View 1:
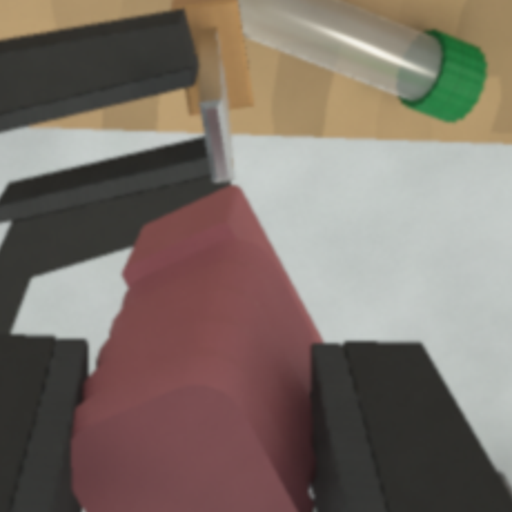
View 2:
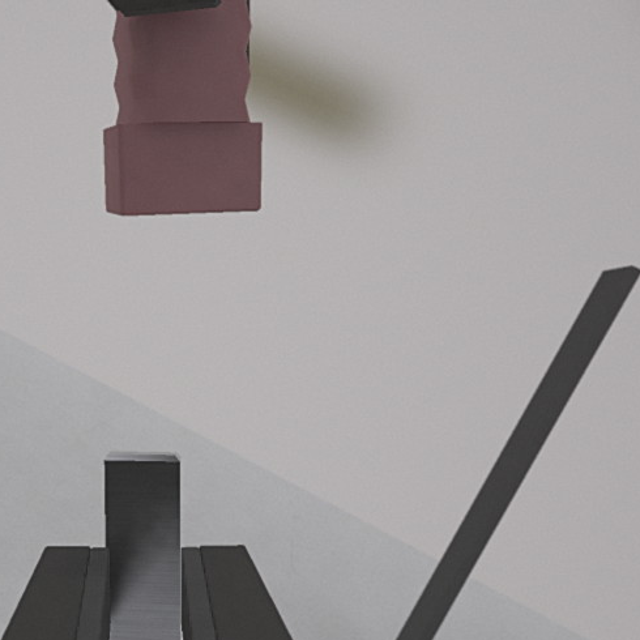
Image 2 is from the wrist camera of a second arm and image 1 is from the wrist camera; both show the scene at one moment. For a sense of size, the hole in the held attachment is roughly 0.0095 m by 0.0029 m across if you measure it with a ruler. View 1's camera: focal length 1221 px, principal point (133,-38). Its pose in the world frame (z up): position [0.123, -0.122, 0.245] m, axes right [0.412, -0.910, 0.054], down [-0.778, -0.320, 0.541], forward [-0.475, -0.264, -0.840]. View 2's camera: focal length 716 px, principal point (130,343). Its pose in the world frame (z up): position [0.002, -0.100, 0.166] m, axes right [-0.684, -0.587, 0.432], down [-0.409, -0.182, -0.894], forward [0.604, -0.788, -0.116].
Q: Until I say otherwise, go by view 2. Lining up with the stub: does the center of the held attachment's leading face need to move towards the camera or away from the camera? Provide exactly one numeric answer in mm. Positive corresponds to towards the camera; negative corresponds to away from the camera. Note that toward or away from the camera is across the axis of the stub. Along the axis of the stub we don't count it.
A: -0.1

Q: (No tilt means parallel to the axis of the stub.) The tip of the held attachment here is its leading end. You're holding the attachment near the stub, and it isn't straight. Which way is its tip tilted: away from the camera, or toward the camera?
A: away

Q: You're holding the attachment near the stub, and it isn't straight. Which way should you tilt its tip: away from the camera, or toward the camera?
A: toward

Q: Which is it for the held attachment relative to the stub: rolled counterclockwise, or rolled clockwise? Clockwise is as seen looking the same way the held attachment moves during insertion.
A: counterclockwise

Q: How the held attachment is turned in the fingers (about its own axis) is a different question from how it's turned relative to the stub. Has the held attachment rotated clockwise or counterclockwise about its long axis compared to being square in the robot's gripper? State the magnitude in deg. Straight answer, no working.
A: 28° counterclockwise

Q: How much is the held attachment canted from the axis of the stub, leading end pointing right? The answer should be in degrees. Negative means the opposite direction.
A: 1

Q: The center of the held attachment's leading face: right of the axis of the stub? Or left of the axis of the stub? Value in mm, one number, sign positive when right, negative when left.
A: 4.7
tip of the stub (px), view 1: (217,142)
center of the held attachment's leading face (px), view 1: (233,286)
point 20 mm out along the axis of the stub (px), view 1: (220,201)
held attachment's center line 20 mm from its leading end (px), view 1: (205,401)
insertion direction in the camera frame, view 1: [0.05, -0.13, 0.99]
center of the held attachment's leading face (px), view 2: (181,211)
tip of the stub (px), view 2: (142,453)
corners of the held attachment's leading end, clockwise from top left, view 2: (104,212), (232,207), (263,211), (121,216)
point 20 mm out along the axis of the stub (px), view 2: (141,288)
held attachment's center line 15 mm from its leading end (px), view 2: (179,76)
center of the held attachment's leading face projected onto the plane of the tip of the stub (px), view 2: (181,453)
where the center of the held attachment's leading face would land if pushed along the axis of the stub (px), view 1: (226,183)

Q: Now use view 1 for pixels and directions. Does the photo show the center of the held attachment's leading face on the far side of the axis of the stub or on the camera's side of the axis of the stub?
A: far side
